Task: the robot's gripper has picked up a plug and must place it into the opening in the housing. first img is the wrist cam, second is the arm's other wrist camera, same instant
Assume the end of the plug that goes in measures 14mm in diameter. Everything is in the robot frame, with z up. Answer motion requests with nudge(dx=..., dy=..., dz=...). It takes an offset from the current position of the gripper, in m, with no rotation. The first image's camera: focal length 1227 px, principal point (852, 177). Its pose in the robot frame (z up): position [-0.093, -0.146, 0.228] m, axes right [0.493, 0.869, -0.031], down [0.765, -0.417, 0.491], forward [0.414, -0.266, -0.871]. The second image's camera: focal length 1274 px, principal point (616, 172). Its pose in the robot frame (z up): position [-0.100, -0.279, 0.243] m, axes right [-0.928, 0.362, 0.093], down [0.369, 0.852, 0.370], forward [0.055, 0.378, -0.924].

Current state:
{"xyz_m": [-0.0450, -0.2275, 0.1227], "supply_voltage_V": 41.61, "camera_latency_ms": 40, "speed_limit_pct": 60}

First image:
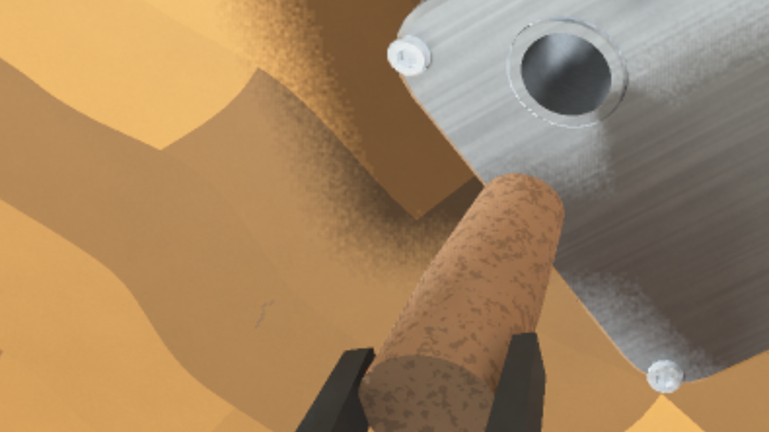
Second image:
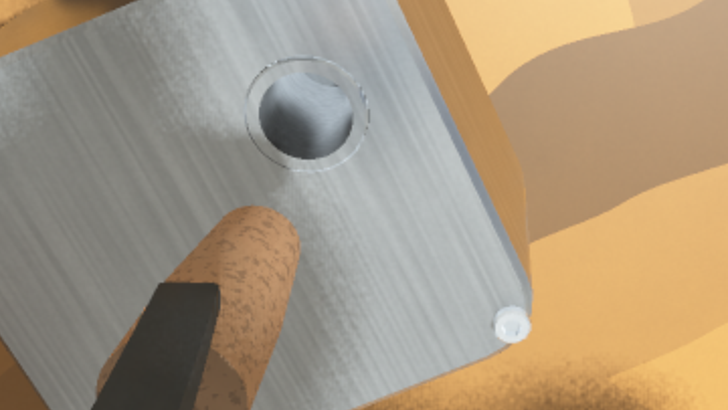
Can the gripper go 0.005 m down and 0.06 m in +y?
nudge(dx=0.0000, dy=0.0600, dz=-0.0050)
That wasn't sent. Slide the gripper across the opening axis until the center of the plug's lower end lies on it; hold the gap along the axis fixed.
nudge(dx=-0.0024, dy=-0.0027, dz=0.0000)
